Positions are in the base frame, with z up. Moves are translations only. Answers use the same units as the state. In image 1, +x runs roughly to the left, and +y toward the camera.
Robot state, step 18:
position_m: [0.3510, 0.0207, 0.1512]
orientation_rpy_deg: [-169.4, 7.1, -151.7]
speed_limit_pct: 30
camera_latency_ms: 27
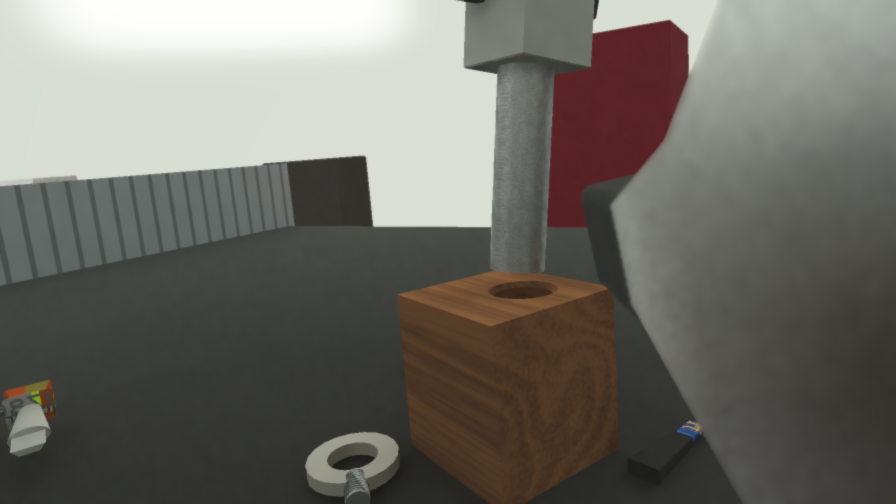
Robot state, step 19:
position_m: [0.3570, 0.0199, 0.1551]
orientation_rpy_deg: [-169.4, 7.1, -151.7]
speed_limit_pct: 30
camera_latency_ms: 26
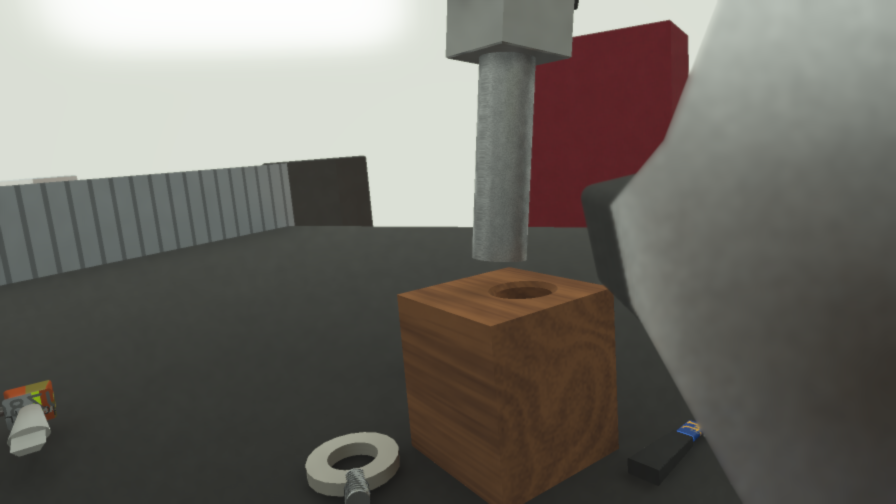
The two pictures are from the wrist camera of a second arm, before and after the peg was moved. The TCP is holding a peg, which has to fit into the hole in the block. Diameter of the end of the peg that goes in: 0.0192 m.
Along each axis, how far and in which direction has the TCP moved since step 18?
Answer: [0.0060, -0.0008, 0.0039]

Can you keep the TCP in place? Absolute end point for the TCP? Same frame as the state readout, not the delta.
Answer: [0.3570, 0.0199, 0.1551]
